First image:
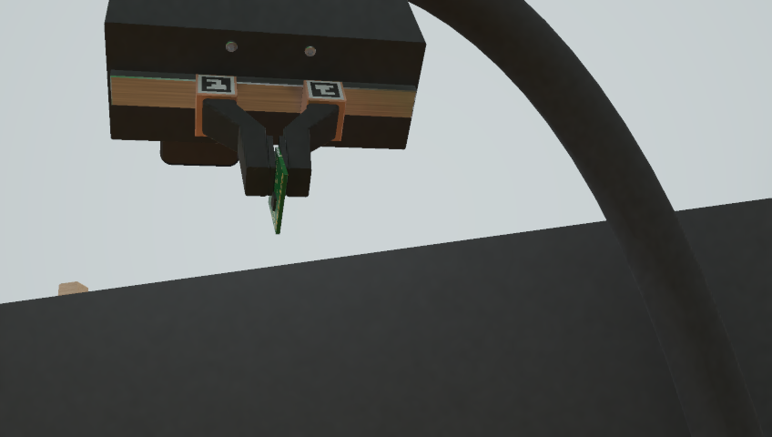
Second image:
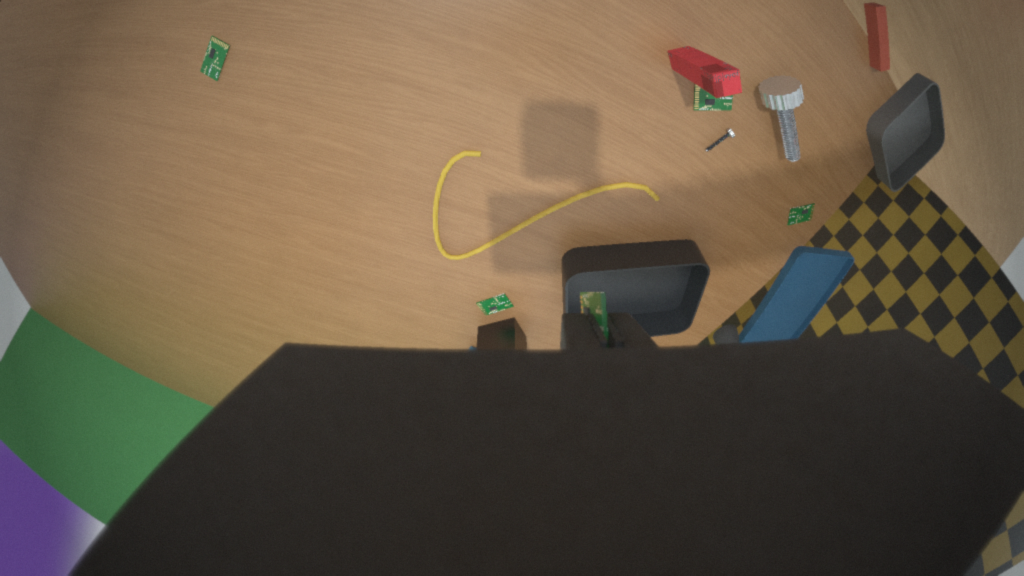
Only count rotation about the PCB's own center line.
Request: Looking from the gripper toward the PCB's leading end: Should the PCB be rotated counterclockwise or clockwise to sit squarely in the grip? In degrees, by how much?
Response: clockwise, 4.4°
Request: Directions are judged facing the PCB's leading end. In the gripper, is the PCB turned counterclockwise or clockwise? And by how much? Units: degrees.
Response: clockwise, 4.4°
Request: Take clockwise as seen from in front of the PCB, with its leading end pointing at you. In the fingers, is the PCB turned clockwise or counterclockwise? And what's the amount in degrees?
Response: clockwise, 4.4°
